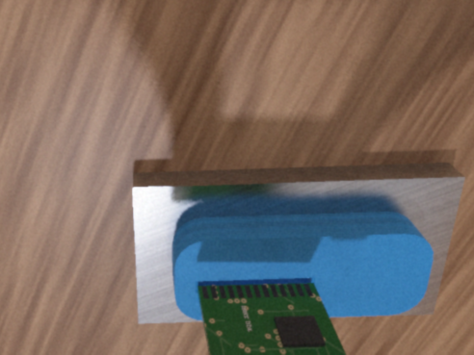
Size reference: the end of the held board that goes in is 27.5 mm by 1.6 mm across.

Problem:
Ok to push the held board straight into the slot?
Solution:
Not yet. Tilt the held board's rear end 2.9 degrees toward the camera, pivoting on its leading end. Move the held board 5.2 mm away from the camera. Then guide it straight in.
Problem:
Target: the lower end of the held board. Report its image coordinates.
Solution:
(255, 286)
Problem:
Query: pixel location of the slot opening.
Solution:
(255, 285)
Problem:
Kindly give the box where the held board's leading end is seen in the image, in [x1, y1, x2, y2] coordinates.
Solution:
[197, 282, 313, 290]
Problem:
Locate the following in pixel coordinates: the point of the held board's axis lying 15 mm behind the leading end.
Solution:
(273, 343)
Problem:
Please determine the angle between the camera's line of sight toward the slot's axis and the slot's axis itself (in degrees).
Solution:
45.7 degrees
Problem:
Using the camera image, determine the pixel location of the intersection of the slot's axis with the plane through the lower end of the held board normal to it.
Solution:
(260, 302)
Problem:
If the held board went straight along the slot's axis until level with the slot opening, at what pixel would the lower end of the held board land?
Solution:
(250, 269)
